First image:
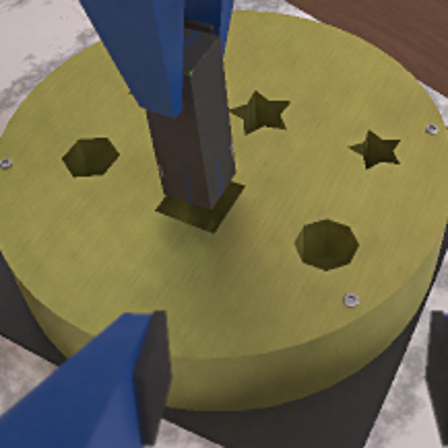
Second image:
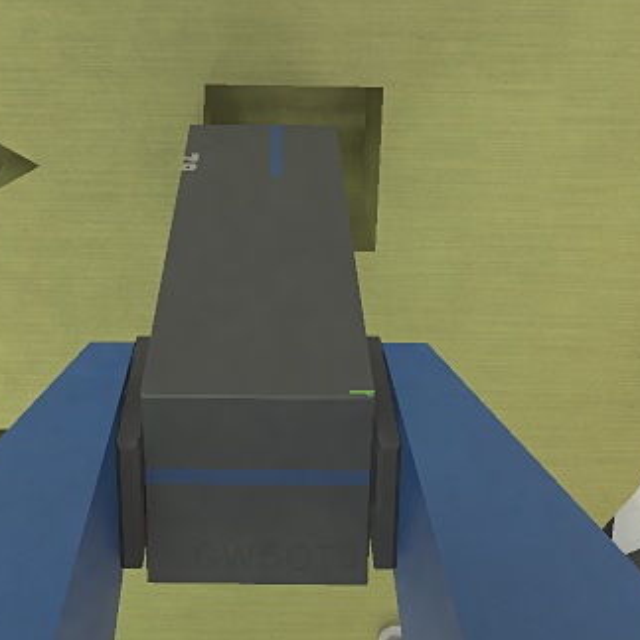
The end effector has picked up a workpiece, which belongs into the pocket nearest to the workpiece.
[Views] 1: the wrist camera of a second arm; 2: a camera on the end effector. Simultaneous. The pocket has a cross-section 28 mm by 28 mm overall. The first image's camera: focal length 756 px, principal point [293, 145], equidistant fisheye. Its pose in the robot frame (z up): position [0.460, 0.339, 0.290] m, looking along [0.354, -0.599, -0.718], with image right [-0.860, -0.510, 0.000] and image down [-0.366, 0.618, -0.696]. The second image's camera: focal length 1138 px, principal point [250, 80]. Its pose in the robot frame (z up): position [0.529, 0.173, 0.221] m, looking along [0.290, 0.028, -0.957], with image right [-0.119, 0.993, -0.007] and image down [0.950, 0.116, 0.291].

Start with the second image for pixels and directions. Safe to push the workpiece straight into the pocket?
Not yet. Move the workpiece 4.7 mm to the right and 2.1 mm nearer to the camera. Then guide it straight in.
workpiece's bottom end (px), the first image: [200, 183]
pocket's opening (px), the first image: [200, 198]
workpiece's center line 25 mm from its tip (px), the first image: [192, 140]
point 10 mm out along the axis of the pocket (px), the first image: [198, 182]
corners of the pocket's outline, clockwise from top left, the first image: [188, 165], [245, 186], [214, 234], [154, 210]
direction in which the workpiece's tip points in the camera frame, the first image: [0.03, 0.71, 0.70]
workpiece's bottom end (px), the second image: [262, 191]
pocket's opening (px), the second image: [291, 169]
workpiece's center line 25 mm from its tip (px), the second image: [261, 267]
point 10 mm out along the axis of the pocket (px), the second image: [293, 194]
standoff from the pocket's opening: 3.3 mm
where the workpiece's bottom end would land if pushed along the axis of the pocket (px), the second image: [262, 183]
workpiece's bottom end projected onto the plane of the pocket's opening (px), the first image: [200, 189]
